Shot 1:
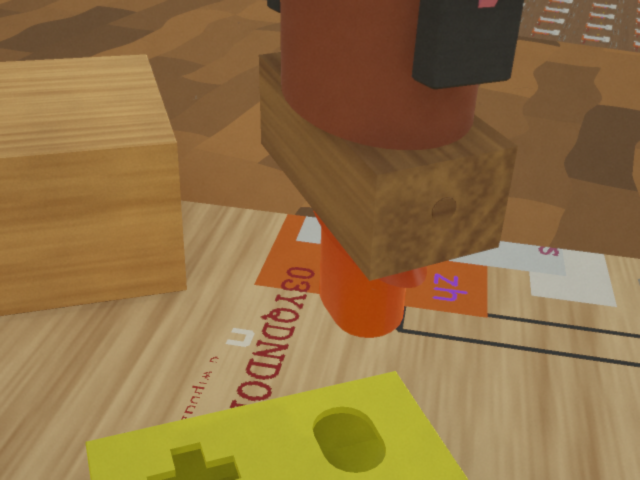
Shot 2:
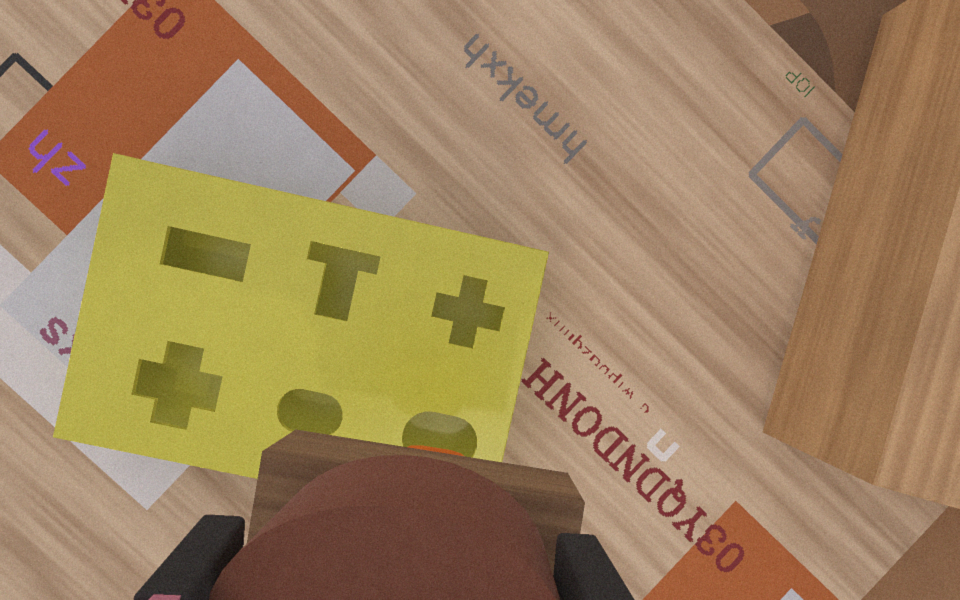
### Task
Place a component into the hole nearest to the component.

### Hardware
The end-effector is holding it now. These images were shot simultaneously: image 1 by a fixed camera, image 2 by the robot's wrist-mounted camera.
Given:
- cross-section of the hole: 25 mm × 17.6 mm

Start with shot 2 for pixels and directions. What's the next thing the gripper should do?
Swing the component's rear end 2.4° to the right and 2.6° toward the bottom of the picture, pivoting on its tip. Twist it 3.4° clockwise, as seen from its rear end. Move the component 2 mm to the right and 1 mm toward the bottom of the picture. Then guide it straight in.

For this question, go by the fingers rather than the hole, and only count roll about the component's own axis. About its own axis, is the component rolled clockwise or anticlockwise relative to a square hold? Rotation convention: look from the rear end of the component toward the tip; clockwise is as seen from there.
Clockwise
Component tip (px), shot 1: [360, 306]
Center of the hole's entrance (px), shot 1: [348, 438]
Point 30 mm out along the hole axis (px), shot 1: [355, 354]
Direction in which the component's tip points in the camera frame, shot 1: [-0.02, 0.82, 0.57]
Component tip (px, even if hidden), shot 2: [431, 479]
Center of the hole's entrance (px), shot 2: [439, 440]
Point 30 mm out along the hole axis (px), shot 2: [438, 465]
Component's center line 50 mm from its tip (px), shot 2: [413, 546]
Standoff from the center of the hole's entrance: 46 mm
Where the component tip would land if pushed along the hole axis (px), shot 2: [434, 437]
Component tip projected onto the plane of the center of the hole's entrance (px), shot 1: [349, 443]

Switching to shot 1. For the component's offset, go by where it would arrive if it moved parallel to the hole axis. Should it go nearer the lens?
No

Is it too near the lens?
Yes
